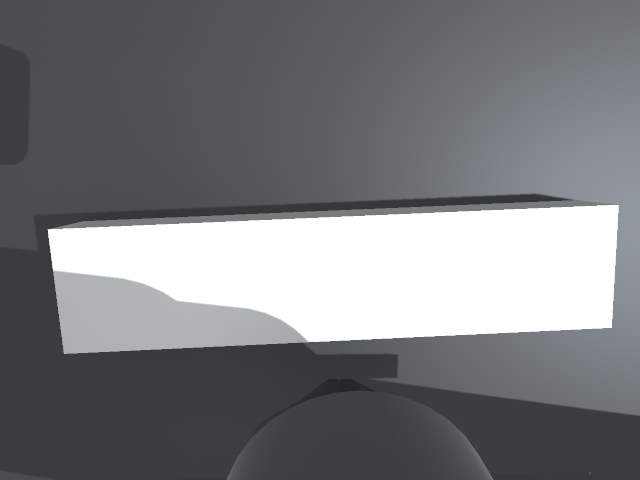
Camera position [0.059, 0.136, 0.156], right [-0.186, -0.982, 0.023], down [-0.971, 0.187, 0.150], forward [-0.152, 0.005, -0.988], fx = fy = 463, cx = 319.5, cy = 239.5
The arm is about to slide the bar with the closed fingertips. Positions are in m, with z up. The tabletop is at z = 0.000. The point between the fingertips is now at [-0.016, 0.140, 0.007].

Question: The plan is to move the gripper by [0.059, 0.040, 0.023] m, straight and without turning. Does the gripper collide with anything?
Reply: Yes

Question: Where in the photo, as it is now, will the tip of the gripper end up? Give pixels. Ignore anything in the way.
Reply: [163, 255]
